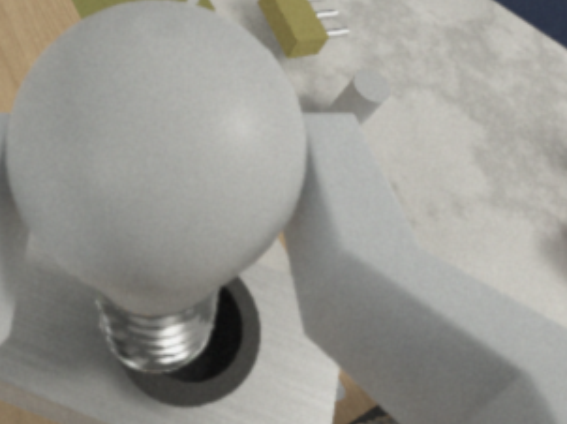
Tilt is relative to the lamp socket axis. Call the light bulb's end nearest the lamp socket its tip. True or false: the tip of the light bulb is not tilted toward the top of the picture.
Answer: True
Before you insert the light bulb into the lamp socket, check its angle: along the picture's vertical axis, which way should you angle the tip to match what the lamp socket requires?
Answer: Up
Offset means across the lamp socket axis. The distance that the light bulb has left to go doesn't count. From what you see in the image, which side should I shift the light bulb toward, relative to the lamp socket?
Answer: The right
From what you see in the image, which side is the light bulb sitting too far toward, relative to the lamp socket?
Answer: The left
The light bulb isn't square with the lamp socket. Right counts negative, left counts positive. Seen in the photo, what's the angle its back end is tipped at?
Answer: 11°
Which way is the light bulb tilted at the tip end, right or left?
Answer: Right
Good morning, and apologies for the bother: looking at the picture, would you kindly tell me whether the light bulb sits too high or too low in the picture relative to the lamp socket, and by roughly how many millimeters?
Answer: Too low, by 0.7 mm
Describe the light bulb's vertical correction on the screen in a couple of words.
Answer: Move it up
